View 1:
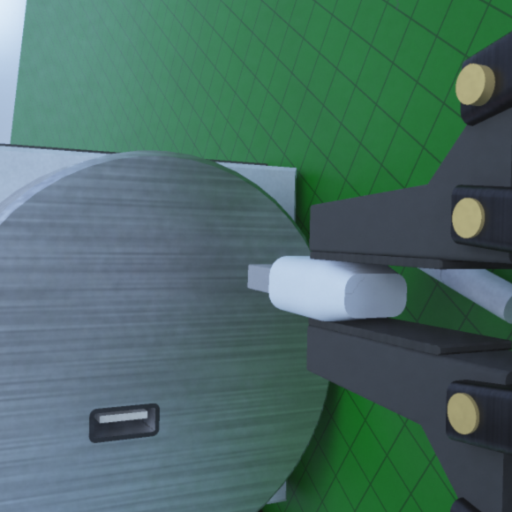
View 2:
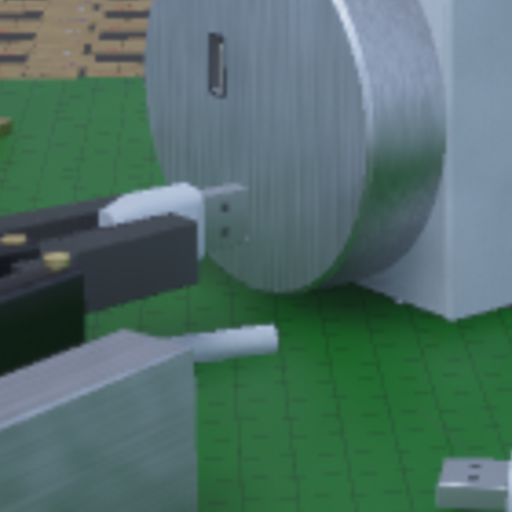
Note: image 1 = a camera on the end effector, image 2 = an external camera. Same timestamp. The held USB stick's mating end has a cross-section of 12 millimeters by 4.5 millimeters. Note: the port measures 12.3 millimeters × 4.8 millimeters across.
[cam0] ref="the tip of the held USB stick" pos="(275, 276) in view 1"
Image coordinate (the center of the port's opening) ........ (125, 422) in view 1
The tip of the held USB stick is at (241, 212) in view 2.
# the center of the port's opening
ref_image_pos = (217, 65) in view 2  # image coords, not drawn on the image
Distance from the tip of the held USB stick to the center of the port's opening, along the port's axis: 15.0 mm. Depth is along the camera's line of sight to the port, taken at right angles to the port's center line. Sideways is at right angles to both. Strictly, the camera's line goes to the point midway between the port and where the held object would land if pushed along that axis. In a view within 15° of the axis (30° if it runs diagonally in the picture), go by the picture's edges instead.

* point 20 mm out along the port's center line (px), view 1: (159, 453)
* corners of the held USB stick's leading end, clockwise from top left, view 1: (247, 264), (302, 264), (301, 287), (247, 288)
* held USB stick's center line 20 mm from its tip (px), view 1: (332, 287)
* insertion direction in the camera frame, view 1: [-0.46, -0.03, 0.89]
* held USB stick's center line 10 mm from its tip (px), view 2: (201, 221)
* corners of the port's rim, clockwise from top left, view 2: (210, 36), (222, 39), (223, 94), (211, 90)
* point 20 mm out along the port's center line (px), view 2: (138, 77)
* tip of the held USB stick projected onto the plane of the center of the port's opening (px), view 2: (300, 200)
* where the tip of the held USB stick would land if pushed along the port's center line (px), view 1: (241, 270)
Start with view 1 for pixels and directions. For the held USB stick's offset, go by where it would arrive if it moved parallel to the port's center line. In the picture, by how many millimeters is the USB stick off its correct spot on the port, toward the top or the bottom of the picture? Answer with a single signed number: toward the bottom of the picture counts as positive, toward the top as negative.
-37.2 mm
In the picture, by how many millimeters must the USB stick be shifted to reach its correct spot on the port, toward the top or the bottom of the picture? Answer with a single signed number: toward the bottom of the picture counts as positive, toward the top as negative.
+37.2 mm
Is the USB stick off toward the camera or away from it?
away
